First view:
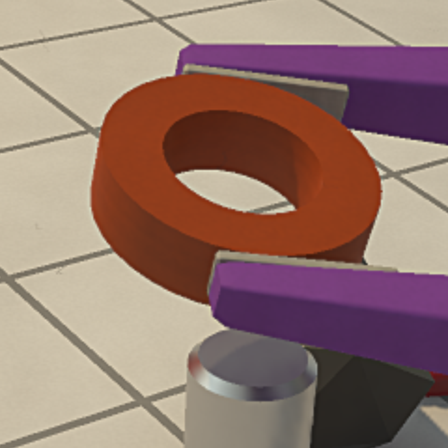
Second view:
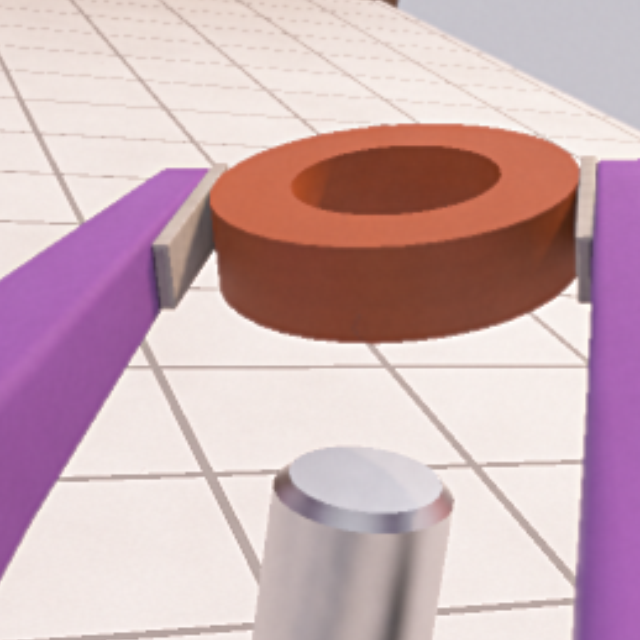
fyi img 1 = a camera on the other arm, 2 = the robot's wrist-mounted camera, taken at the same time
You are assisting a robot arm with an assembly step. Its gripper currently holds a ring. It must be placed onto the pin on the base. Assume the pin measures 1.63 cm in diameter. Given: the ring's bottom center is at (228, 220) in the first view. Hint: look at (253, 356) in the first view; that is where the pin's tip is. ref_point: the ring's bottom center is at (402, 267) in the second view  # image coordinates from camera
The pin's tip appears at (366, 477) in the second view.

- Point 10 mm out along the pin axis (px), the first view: (258, 285)
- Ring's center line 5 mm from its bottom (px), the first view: (237, 185)
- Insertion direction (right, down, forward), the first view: [-0.10, 0.76, 0.64]
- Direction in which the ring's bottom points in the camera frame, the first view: [-0.25, 0.63, 0.74]
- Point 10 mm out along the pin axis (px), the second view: (381, 373)
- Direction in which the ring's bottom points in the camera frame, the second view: [0.04, 0.95, 0.31]
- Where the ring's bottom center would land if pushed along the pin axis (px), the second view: (374, 460)
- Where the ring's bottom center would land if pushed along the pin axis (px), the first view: (220, 356)

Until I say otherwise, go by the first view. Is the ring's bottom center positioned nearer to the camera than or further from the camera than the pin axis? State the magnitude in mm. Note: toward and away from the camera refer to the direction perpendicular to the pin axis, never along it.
Nearer, 1 mm

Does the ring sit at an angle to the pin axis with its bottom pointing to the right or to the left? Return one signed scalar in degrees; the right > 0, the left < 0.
-9

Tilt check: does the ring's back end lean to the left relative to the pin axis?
No

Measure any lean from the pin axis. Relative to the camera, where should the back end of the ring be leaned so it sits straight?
Away from the camera

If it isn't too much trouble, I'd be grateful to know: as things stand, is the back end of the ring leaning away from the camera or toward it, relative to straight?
Toward

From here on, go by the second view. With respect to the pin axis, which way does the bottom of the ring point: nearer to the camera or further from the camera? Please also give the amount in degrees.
Further, 6 deg
